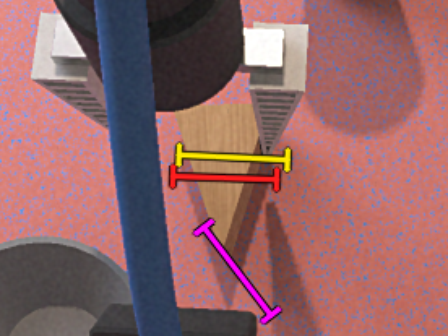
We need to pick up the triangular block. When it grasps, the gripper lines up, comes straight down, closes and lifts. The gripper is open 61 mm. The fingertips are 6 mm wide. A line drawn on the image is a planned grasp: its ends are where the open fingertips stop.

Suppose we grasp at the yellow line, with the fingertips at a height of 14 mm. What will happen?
It's held firmly, and lifts cleanly.
